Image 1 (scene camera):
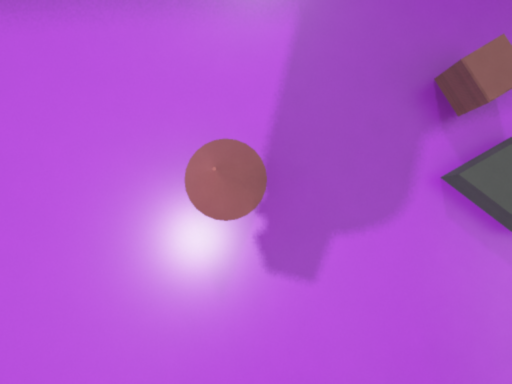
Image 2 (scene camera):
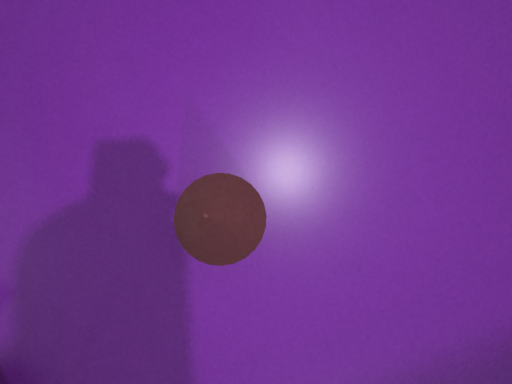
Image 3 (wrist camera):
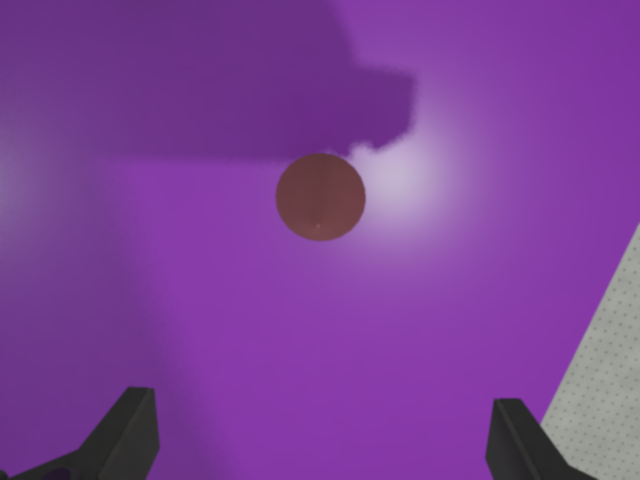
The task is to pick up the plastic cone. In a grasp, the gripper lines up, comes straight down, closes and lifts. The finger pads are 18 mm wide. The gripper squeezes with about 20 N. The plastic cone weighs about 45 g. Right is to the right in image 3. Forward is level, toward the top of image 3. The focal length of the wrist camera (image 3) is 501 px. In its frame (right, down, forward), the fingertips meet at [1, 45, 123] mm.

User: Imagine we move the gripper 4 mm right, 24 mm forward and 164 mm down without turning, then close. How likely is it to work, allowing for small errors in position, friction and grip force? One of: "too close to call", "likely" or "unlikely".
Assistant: unlikely
